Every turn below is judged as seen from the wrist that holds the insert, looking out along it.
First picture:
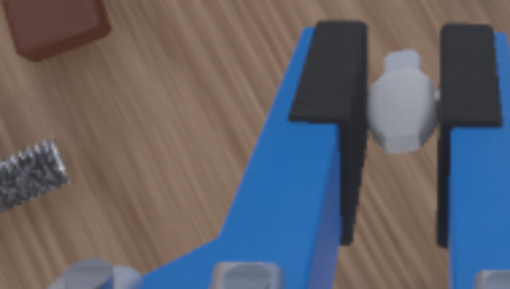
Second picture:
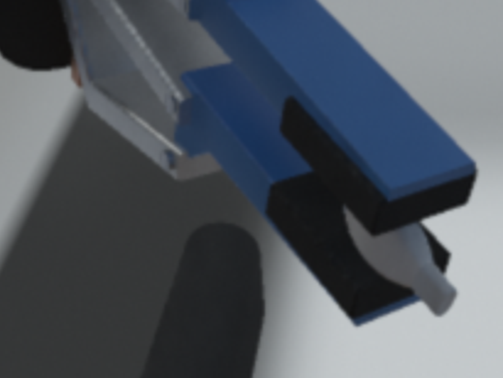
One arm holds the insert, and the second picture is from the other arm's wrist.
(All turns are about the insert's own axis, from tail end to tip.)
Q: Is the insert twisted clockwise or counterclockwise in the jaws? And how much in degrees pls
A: 11° counterclockwise
